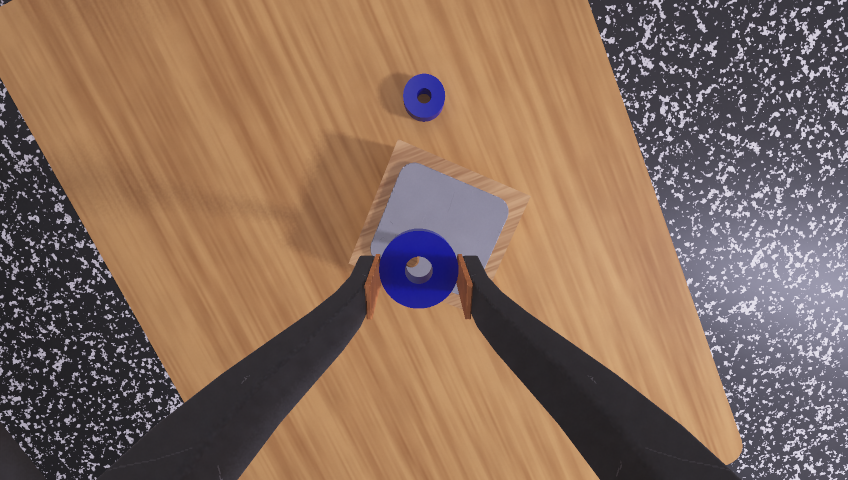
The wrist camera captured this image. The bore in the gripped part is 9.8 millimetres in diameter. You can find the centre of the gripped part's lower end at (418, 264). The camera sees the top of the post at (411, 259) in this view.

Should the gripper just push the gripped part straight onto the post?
Not yet. Shift the gripped part 3 mm left. Then push it straight on.
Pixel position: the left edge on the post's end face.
(404, 259)
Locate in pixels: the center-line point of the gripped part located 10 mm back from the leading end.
(418, 270)
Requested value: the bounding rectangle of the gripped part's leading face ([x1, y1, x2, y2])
[382, 228, 455, 299]
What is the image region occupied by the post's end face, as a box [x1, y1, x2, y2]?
[404, 253, 417, 265]
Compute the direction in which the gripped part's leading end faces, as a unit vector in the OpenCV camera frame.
[0.01, -0.12, 0.99]
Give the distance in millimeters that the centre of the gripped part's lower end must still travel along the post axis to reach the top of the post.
Can't tell exactly when looking along the axis: roughly 1 to 15 mm. A side view would help.
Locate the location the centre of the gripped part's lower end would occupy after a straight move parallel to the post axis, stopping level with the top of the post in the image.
(418, 259)
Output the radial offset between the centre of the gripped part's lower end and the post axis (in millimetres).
3
